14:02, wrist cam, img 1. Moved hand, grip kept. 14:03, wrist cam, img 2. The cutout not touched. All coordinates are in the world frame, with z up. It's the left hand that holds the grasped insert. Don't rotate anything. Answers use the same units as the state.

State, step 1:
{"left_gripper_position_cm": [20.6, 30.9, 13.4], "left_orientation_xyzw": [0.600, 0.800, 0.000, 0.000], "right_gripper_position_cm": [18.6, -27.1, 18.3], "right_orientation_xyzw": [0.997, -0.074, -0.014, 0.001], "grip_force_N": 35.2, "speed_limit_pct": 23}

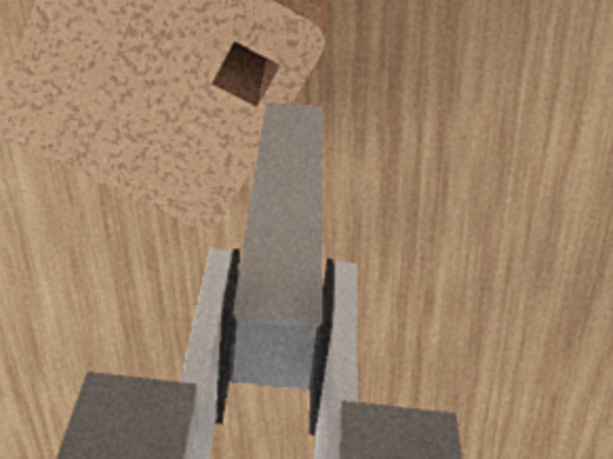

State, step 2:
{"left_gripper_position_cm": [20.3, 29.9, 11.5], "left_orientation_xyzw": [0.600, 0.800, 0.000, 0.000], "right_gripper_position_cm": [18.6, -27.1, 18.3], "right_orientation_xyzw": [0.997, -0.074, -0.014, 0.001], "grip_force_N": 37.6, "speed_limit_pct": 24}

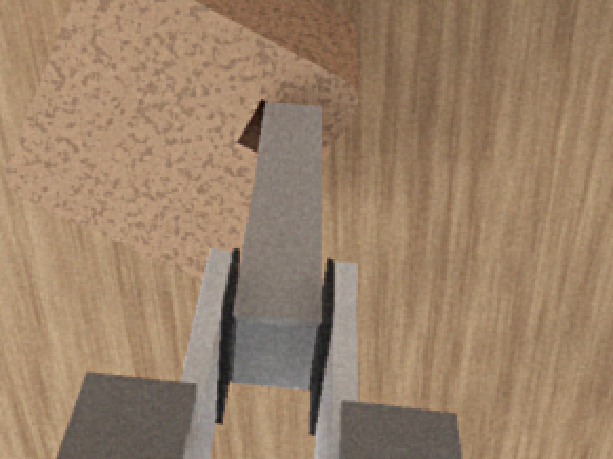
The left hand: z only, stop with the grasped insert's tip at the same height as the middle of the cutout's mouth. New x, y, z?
[20.3, 29.9, 11.4]
